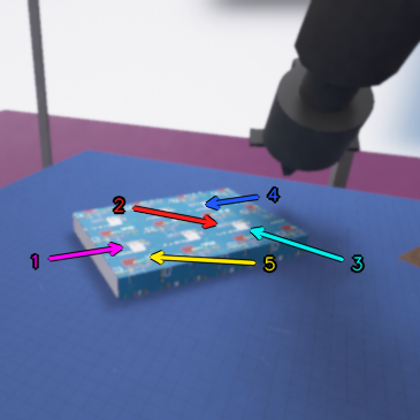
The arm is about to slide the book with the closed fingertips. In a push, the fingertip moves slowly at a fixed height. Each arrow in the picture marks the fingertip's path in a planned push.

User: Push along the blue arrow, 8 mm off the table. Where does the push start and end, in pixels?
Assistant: From [257, 197] to [207, 204]

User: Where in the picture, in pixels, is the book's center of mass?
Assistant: [184, 232]

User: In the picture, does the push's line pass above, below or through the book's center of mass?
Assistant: Above it

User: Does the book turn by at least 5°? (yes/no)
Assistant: yes
